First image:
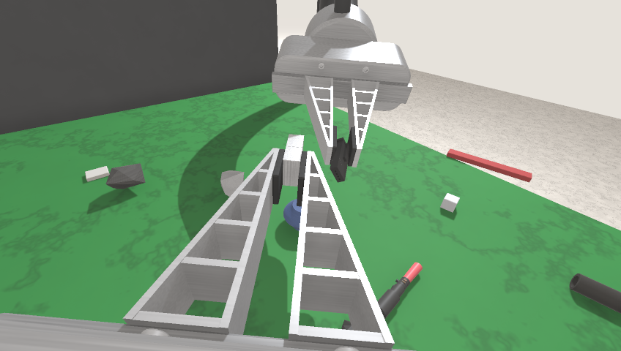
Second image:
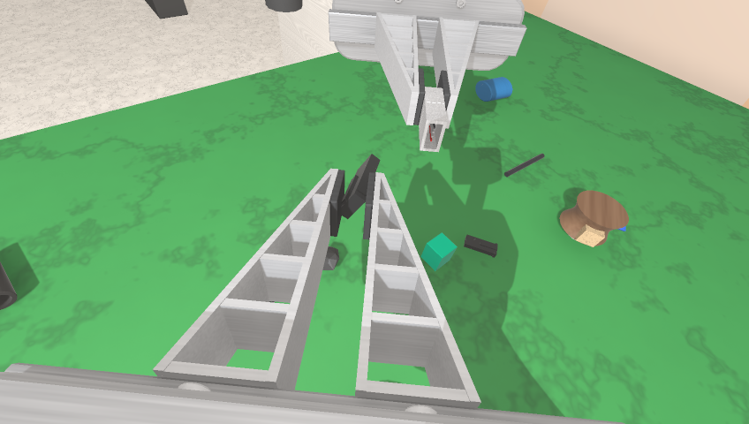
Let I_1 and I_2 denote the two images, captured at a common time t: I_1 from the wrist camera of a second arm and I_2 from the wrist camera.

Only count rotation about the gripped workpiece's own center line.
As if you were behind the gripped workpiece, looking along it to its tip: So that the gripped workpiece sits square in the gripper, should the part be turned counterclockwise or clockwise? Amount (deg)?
Counterclockwise, 31 degrees
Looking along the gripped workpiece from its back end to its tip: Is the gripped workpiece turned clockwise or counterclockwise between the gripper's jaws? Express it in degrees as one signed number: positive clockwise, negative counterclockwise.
+31
